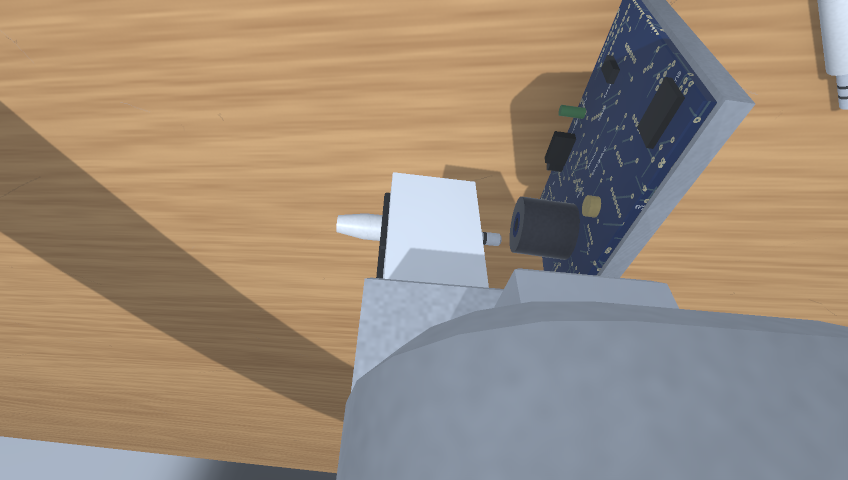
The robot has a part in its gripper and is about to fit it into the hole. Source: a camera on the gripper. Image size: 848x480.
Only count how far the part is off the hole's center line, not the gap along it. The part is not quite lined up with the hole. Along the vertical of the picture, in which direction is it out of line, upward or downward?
Downward
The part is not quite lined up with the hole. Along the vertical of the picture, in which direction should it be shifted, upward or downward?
Upward
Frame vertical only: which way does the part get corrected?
Toward the top
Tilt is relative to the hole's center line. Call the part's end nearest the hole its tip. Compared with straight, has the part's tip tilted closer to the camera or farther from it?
Farther from the camera.
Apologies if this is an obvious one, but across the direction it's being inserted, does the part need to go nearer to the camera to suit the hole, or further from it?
further
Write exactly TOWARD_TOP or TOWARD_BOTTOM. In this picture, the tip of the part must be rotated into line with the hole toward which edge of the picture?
TOWARD_BOTTOM
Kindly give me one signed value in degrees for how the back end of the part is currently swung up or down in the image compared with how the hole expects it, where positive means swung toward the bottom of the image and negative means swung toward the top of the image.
+2°
